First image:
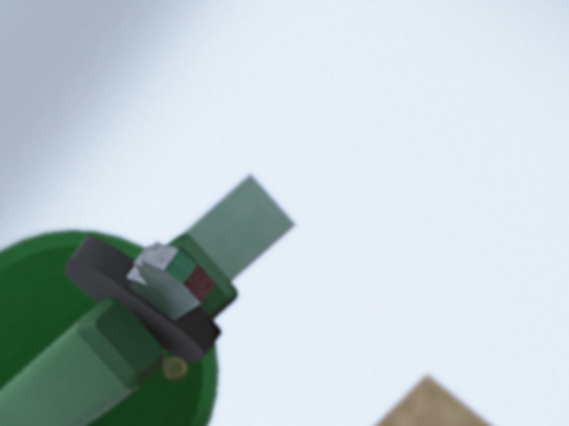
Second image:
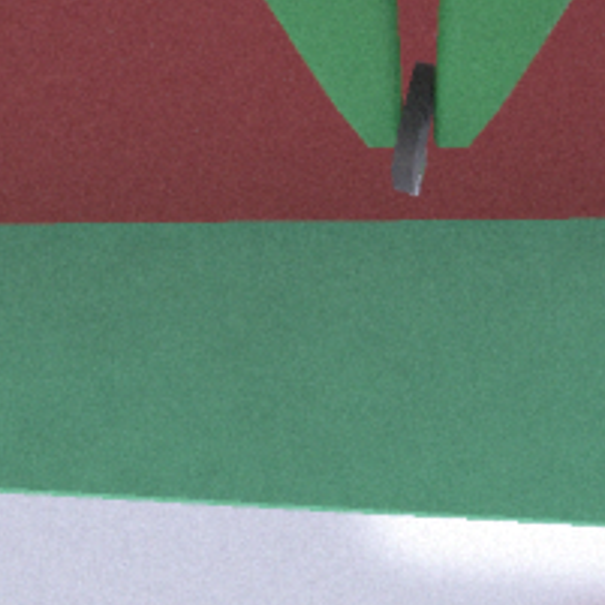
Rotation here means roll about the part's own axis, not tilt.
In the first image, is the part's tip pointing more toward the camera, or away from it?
Toward
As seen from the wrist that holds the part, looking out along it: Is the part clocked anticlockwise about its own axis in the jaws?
No
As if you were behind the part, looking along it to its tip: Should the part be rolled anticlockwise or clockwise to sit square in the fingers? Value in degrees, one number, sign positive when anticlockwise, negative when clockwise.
12
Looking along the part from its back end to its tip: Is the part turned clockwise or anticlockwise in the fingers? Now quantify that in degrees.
Clockwise, 12°
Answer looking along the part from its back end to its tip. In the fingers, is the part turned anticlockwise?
No
